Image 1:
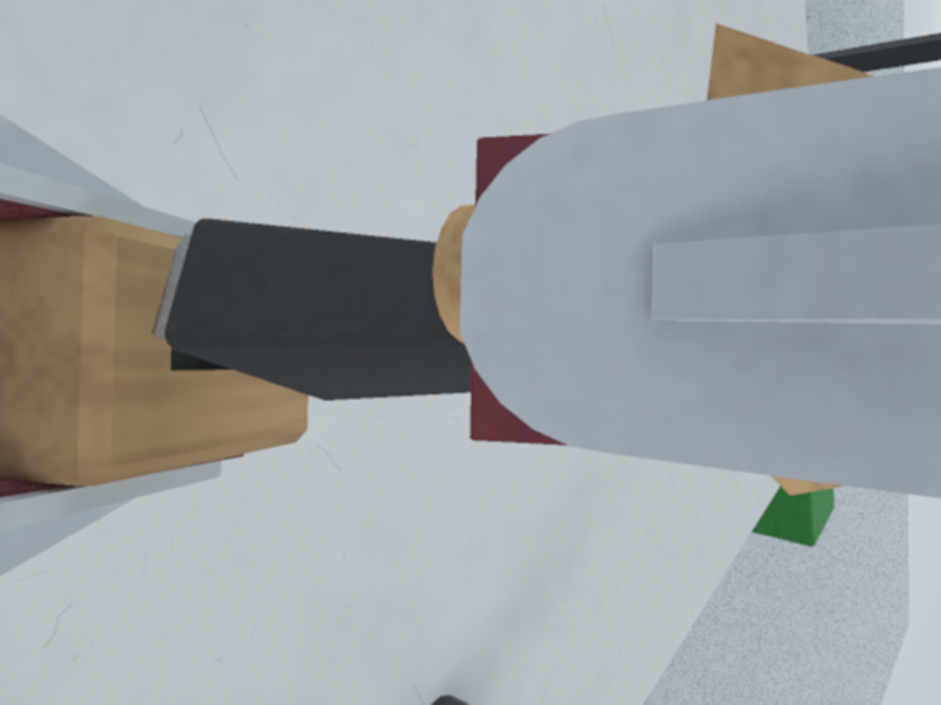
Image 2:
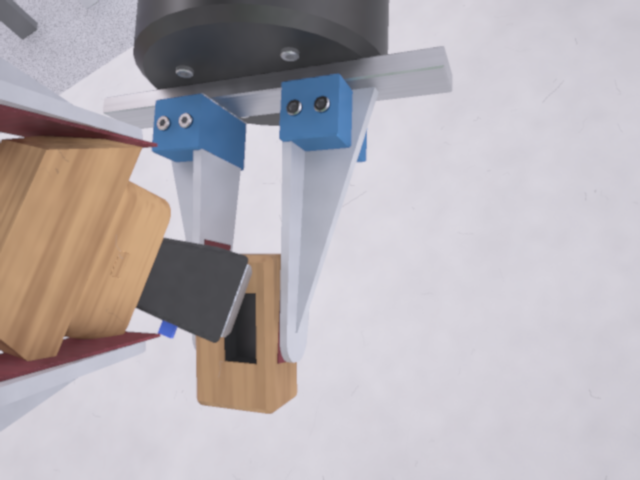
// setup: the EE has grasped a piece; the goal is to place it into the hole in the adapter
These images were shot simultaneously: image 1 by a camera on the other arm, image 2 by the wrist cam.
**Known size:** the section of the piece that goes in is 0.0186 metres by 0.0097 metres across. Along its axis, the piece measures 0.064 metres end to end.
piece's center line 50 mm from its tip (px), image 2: [68, 247]
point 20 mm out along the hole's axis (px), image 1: [387, 329]
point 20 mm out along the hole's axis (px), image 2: [195, 342]
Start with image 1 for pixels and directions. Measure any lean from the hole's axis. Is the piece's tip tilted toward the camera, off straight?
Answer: No.
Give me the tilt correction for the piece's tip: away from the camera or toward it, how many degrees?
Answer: Toward the camera, 16°
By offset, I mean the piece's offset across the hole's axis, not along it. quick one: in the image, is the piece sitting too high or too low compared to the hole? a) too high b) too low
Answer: a
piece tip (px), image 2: [228, 297]
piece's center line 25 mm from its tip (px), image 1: [431, 321]
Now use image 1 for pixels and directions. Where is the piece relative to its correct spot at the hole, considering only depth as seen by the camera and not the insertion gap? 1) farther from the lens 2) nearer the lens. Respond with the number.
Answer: 2
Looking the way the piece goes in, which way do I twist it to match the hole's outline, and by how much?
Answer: Counterclockwise, 15°
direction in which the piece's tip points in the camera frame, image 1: [-0.86, -0.04, 0.51]
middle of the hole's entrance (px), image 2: [239, 327]
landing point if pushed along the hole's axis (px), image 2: [241, 295]
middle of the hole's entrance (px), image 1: [224, 326]
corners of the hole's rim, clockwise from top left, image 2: [223, 292], [255, 293], [256, 364], [224, 361]
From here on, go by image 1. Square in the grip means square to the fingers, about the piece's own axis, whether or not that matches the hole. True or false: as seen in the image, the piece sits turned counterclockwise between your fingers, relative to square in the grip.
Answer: False
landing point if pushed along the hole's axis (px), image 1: [175, 317]
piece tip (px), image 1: [228, 317]
